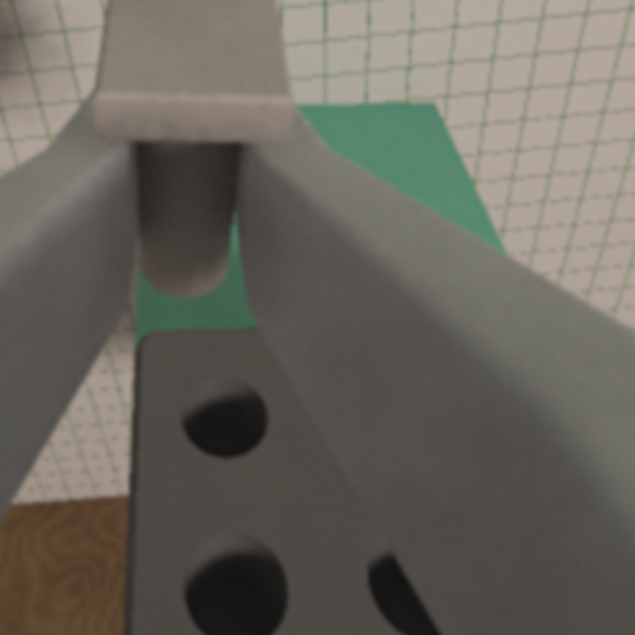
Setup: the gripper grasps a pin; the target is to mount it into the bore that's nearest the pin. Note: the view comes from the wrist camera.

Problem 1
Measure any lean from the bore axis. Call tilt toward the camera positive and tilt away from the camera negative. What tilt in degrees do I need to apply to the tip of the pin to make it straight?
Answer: +5°

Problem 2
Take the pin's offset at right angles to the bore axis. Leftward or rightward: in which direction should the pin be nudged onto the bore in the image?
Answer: Rightward

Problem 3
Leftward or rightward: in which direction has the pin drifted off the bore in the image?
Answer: Leftward

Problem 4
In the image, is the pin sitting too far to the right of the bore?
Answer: No

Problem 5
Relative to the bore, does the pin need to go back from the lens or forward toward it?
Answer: Back from the lens, 4.2 mm.

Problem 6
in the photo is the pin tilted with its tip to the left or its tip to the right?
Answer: left

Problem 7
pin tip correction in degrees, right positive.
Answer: 2

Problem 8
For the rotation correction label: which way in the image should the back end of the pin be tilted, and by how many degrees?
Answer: Left, 2°
